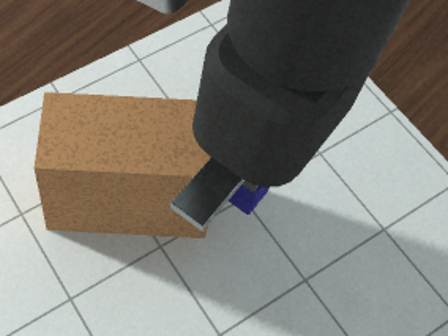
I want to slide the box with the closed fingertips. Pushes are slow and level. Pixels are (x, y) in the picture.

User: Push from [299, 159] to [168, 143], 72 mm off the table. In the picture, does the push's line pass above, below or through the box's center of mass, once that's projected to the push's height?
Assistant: Through it

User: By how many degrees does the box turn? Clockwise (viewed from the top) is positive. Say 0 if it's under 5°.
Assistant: 0
